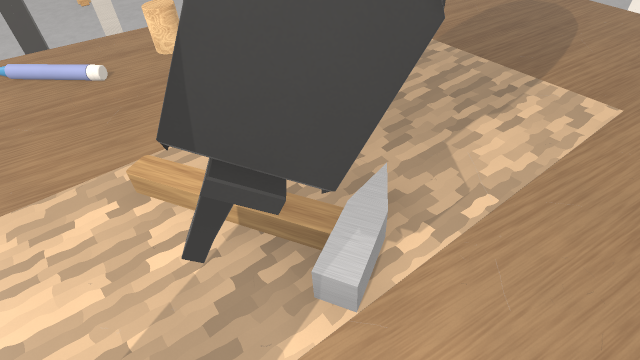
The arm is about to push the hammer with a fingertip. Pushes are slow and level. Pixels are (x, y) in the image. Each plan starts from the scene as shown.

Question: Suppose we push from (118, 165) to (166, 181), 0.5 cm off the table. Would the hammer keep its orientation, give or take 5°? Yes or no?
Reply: Yes

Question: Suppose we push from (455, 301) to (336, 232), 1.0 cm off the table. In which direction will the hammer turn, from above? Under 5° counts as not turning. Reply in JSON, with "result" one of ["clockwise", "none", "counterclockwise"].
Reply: {"result": "none"}

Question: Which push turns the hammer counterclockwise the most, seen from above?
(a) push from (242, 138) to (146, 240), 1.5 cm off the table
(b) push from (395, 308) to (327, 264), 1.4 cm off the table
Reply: (a)
